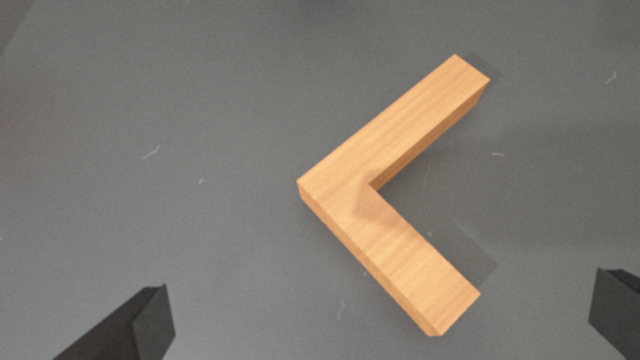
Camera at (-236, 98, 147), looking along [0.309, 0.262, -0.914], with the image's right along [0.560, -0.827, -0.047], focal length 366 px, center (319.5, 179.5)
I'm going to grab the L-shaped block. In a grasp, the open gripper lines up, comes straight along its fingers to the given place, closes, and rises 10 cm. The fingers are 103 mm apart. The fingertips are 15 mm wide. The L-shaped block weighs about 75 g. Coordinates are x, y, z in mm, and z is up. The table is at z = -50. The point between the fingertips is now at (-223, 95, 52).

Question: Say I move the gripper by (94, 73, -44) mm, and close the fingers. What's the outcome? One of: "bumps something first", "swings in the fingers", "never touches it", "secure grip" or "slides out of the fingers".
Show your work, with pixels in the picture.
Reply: Open fingertips: (233, 62) and (443, 50)
Their height above the table: 57 mm
Way in: clear.
Between the pads: nothing. They close 43 mm to the side of it.
Answer: never touches it
